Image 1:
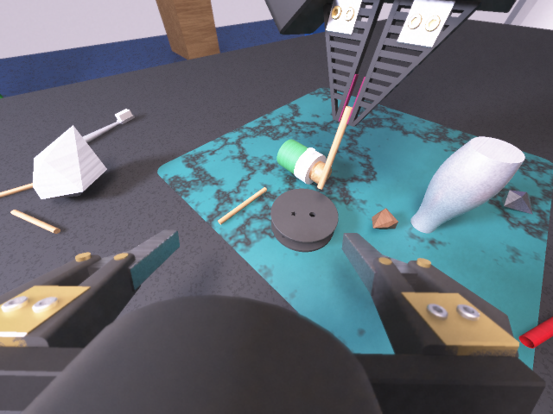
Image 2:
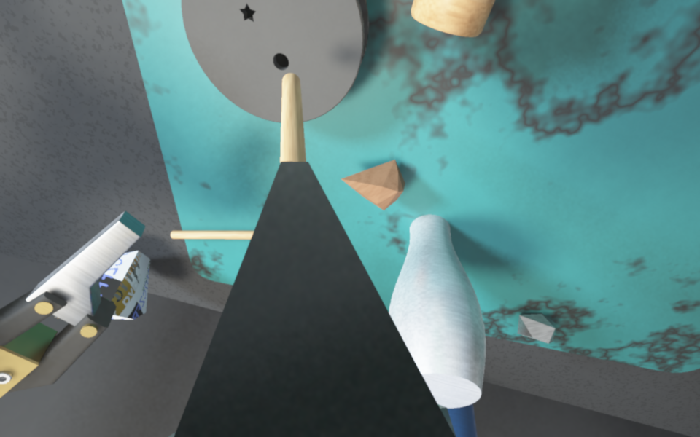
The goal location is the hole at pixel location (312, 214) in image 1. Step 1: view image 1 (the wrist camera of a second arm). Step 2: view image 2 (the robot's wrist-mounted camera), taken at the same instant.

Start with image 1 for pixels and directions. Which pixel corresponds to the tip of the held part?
(320, 187)
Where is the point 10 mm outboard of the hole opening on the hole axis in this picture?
(314, 207)
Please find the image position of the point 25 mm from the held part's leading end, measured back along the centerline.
(329, 161)
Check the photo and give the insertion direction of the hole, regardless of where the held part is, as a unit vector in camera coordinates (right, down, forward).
[0.00, 0.63, 0.77]
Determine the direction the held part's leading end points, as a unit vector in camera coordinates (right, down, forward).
[-0.17, 0.77, 0.62]
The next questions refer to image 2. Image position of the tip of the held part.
(291, 82)
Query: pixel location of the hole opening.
(280, 61)
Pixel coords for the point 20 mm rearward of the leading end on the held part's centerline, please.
(292, 112)
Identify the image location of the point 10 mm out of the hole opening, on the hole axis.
(272, 71)
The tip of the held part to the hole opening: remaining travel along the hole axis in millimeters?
25.5 mm
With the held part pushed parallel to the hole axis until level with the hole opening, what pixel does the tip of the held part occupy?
(310, 56)
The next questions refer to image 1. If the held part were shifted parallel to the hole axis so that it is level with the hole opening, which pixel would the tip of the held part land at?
(315, 206)
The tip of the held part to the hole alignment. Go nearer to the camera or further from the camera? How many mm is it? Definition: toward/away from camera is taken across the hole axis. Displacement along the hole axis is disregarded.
11.3 mm nearer
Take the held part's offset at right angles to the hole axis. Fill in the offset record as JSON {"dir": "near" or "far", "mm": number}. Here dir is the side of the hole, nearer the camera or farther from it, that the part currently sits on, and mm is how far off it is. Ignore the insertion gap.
{"dir": "far", "mm": 11.3}
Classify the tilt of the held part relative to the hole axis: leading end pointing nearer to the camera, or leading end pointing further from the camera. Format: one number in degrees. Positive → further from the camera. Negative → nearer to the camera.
-14
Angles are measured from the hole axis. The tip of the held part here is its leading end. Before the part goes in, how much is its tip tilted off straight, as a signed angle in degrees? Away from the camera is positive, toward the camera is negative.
-14°
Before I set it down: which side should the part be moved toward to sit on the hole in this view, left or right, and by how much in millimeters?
Left, 1.1 millimeters
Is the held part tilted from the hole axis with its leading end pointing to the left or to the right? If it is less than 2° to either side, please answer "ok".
left
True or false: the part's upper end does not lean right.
false
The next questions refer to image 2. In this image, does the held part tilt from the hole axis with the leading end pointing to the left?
yes
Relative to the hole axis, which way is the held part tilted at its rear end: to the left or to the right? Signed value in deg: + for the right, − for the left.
+15
